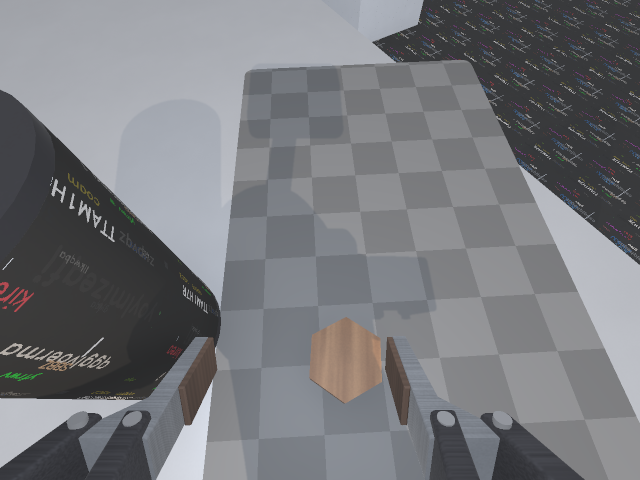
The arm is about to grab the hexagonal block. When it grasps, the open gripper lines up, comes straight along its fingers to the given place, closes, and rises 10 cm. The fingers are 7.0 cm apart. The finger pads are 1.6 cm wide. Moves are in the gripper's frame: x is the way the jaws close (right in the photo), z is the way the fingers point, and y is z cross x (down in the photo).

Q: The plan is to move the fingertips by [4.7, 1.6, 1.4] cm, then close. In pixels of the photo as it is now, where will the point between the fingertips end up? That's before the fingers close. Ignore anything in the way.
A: [403, 361]

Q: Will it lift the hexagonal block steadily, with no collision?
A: No.

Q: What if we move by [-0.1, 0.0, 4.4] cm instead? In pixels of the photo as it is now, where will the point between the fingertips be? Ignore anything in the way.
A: [303, 301]

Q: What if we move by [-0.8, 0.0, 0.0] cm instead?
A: [282, 353]

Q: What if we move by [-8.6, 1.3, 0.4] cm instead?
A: [107, 371]

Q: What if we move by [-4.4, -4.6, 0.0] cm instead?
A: [177, 248]

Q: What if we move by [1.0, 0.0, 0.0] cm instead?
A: [324, 353]

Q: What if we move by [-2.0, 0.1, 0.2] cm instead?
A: [252, 353]
